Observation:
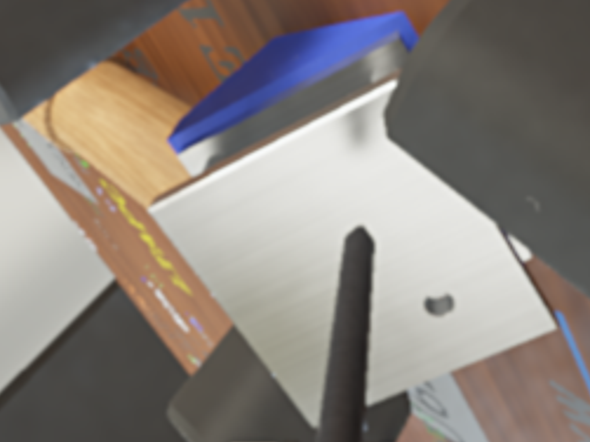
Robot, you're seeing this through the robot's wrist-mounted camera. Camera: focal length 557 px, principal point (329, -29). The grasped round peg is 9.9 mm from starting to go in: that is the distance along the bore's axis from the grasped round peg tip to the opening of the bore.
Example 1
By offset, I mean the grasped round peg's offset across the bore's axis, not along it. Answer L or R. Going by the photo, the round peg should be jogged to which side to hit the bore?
R
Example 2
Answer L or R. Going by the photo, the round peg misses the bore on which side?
L
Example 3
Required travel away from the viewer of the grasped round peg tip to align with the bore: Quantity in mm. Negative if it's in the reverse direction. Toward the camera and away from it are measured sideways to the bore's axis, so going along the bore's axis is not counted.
23.0
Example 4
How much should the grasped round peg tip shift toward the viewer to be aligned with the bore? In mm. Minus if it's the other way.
-23.0
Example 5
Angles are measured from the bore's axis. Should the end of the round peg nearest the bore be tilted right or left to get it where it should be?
left
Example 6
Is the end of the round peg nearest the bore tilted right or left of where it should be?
right
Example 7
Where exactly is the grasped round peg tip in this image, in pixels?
(360, 228)
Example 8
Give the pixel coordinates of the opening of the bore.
(439, 304)
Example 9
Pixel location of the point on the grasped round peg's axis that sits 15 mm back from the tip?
(351, 328)
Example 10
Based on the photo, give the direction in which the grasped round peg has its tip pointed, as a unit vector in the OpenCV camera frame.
[0.12, -0.28, 0.95]
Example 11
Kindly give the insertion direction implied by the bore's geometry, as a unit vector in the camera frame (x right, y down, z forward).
[0.05, -0.25, 0.97]
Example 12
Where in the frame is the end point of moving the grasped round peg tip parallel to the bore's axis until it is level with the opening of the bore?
(360, 183)
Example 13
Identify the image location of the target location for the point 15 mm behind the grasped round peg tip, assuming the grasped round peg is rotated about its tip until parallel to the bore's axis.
(361, 325)
